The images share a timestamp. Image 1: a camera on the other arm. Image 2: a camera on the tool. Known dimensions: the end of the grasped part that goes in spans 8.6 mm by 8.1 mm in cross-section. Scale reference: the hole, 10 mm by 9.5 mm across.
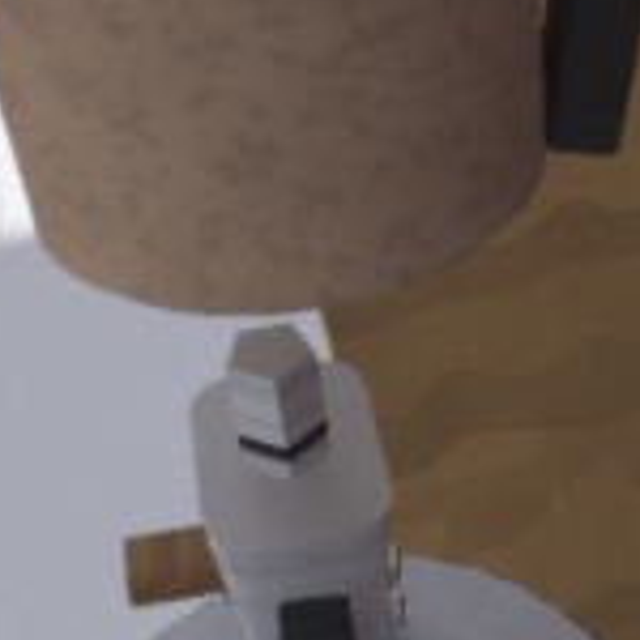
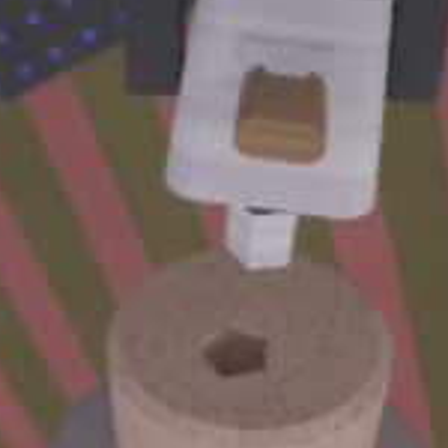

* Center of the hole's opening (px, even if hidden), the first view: [234, 199]
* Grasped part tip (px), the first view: [268, 350]
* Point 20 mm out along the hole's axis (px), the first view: [269, 389]
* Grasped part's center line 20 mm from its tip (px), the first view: [294, 497]
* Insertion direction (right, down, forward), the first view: [-0.19, -0.71, -0.68]
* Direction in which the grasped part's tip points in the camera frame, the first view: [-0.19, -0.66, -0.73]
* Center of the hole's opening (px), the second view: [236, 350]
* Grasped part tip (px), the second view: [260, 250]
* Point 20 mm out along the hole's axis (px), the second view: [240, 235]
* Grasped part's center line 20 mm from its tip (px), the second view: [279, 112]
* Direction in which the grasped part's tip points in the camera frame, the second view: [-0.09, 0.70, 0.71]
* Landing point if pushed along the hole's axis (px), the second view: [255, 348]
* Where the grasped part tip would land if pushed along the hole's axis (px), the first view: [237, 183]

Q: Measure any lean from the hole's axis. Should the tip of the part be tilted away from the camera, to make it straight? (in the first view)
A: Yes

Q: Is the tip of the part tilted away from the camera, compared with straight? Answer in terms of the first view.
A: No

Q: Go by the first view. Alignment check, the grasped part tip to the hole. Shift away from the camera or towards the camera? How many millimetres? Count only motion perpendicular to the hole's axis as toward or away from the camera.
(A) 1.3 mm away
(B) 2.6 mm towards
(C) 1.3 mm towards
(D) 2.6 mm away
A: B

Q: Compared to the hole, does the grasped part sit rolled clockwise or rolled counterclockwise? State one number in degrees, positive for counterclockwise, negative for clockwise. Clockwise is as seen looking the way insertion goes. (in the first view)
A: -2.7

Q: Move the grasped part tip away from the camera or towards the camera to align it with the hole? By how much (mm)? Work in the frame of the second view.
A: 0.4 mm towards
